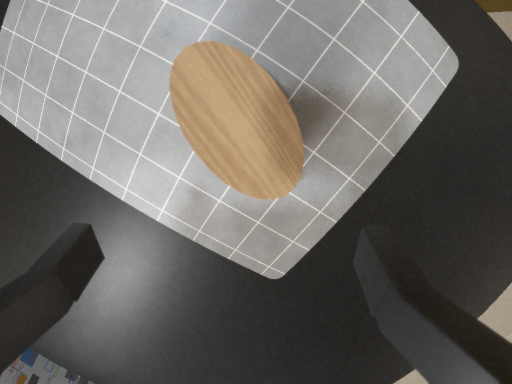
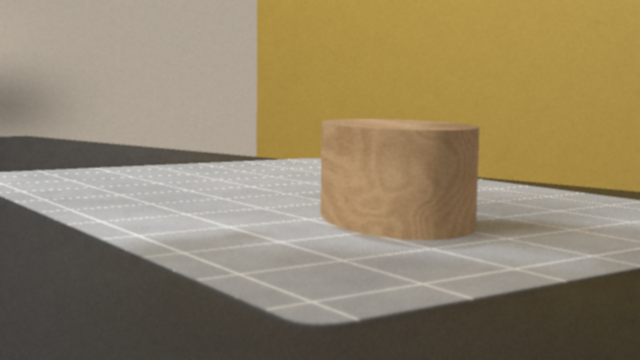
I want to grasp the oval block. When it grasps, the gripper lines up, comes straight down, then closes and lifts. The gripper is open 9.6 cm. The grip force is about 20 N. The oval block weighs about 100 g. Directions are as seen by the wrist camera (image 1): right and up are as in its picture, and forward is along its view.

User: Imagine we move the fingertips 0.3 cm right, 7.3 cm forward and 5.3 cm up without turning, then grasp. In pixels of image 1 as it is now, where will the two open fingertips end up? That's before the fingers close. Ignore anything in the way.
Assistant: [166, 139] and [315, 136]

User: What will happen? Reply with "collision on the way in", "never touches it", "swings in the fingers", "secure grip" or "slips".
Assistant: secure grip
